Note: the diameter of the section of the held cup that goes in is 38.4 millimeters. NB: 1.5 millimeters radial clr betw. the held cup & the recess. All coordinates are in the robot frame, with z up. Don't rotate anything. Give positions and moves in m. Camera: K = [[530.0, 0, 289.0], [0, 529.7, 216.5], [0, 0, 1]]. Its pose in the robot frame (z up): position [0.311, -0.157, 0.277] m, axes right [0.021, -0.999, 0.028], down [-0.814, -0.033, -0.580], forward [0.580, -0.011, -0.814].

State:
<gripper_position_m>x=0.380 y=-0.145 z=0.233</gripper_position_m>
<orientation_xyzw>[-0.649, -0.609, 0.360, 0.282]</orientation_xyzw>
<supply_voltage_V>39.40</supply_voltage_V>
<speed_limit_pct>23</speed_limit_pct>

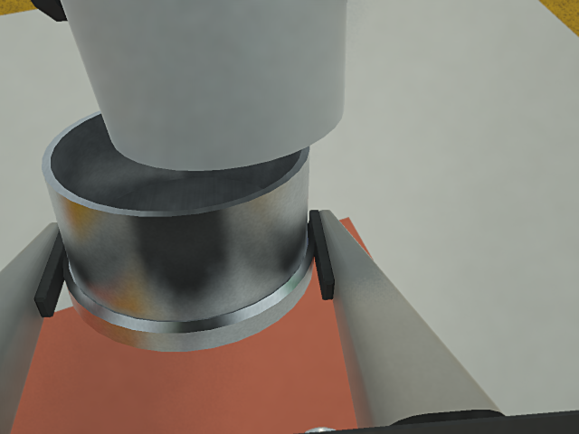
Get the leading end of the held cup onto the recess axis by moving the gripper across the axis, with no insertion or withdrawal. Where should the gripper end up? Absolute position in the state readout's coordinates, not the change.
x=0.379 y=-0.137 z=0.233
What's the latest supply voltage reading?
39.40 V
